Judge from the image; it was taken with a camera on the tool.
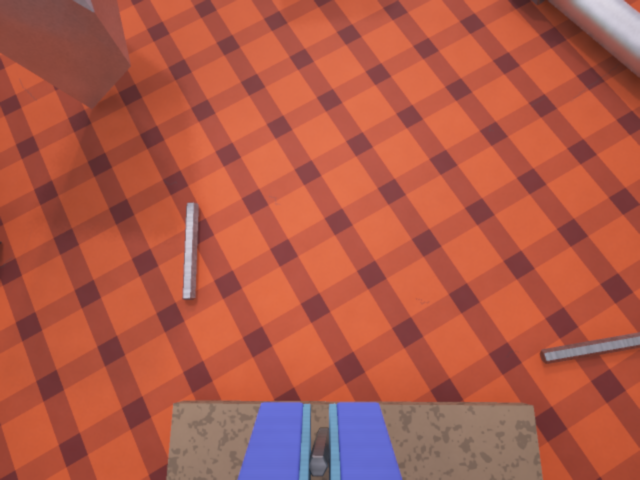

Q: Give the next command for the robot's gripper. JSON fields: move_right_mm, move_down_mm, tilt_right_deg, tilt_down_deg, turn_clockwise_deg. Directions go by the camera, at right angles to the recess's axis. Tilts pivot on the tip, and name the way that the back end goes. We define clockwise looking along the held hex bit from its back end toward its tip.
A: {"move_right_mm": 0.0, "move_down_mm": 0.0, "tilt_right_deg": 0, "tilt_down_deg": 0, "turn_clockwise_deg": 0}

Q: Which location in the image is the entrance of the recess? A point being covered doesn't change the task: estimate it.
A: (324, 435)

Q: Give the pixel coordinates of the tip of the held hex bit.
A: (324, 435)

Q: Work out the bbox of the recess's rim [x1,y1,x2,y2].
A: [316, 427, 331, 443]

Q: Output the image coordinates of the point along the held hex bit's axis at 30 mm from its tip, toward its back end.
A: (317, 466)

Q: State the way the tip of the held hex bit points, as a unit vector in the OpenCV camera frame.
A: [0.05, 0.27, 0.96]

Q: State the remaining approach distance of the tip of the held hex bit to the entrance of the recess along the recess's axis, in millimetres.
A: Unclear when looking along the axis: about 0 to 2 mm. A look from the side would settle it.

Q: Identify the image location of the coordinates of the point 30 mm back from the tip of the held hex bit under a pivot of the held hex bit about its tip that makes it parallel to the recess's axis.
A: (317, 466)

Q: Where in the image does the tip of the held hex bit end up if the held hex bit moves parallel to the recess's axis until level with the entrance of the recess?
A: (324, 435)
